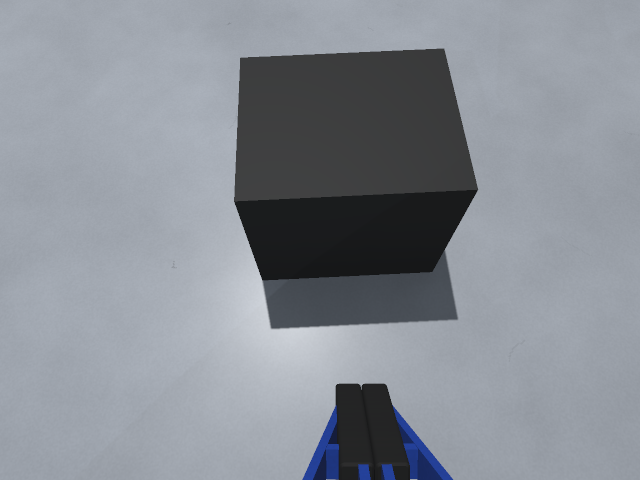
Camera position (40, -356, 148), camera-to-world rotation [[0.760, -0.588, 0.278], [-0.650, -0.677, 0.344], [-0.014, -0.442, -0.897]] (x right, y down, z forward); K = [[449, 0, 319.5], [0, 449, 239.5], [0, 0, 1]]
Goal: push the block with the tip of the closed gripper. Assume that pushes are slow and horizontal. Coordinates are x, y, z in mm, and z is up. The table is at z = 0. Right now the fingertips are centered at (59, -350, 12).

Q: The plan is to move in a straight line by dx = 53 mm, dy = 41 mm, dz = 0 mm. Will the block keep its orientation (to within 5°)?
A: No.

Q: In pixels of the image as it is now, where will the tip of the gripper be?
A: (391, 201)

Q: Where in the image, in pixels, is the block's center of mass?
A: (345, 174)

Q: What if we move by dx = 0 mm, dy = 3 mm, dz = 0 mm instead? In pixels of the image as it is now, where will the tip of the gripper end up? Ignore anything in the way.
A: (352, 387)
